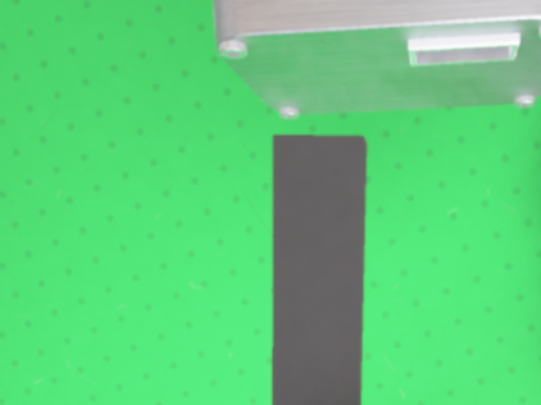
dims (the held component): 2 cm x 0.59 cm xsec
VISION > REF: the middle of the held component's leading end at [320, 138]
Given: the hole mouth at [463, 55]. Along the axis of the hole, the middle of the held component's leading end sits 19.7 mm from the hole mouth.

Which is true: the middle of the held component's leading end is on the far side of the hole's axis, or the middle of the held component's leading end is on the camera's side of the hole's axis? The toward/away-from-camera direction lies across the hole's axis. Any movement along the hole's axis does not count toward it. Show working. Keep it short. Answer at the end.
Tip at [320, 138], hole at [463, 55]
Gap along the axis ≈ 19.7 mm
Pushed straight in, it lands at [317, 43]
Its miss has a component of 15.8 px towards the camera
Scale that way ≈ 1.75 px/mm
Offset = 15.8 / 1.75 = 9.0 mm
Answer: Camera's side
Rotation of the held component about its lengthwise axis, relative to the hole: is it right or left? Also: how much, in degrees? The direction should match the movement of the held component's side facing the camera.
Right, 1°
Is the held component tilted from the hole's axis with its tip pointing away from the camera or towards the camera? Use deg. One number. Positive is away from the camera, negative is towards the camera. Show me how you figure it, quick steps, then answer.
If it were straight, the held component would be seen about 76° from end-on
It's seen about 77° from end-on
Its rear end leans 77 - 76 = 1° away from the camera, so its tip points towards the camera
Answer: -1
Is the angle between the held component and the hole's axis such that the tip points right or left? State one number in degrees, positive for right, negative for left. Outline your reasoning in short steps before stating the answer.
Tip at [320, 138]
50 mm back along its center line: [317, 362]
If it were straight, that would be at [329, 363]
The difference has a component of 11.5 px left
At about 4.32 px/mm, that's 11.5 / 4.32 = 2.7 mm
Its rear end leans asin(2.7 / 50) = 3° that way, so its tip points right
Answer: 3
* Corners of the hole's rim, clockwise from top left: [414, 51], [512, 46], [509, 59], [416, 64]
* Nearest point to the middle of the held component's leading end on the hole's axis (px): [463, 144]
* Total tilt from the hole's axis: 3°
